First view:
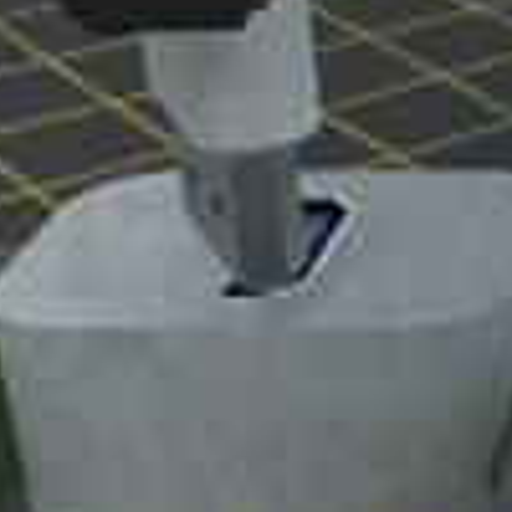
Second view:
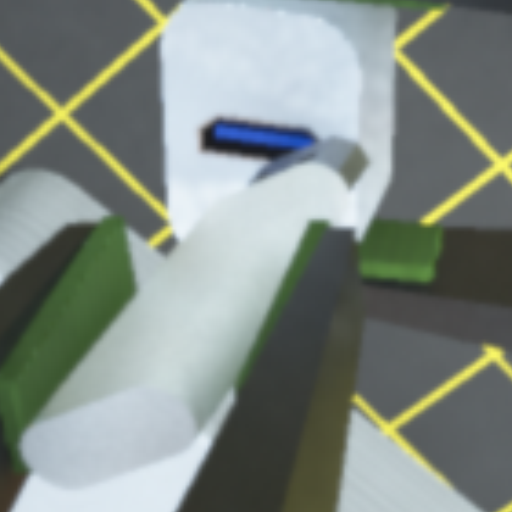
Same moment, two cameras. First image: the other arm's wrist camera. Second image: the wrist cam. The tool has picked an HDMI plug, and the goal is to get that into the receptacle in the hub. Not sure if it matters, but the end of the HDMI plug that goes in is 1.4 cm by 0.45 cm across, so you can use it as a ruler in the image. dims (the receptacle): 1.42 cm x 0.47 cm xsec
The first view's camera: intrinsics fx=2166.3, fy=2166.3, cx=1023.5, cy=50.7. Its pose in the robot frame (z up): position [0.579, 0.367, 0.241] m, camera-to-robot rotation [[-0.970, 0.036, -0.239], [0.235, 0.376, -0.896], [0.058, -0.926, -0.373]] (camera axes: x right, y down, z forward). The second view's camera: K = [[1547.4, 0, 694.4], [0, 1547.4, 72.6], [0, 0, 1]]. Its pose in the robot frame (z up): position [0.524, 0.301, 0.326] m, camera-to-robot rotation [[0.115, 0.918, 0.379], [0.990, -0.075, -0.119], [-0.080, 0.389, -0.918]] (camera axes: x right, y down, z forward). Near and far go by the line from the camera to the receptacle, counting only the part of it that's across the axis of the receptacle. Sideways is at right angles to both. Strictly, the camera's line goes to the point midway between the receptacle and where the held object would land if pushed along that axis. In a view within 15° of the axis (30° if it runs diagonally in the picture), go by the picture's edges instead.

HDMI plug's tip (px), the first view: (250, 245)
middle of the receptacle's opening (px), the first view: (292, 244)
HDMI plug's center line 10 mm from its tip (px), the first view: (231, 95)
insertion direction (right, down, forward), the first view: [0.00, 0.92, 0.38]
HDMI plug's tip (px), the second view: (309, 165)
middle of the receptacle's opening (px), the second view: (262, 141)
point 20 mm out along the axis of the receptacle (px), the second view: (197, 236)
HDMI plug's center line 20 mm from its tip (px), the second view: (237, 263)
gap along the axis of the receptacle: 3.3 mm
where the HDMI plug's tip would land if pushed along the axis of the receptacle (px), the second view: (318, 151)
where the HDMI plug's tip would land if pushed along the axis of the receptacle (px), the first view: (257, 291)

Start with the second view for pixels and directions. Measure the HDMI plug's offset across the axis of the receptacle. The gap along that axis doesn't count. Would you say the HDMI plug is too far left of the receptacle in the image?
No

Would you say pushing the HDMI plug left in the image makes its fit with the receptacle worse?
No

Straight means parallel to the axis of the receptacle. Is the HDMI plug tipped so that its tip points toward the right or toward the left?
Its tip points toward the right.

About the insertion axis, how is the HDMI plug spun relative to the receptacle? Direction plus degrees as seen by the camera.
CCW 33.7°

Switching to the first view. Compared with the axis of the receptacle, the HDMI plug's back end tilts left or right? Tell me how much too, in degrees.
1.3° right
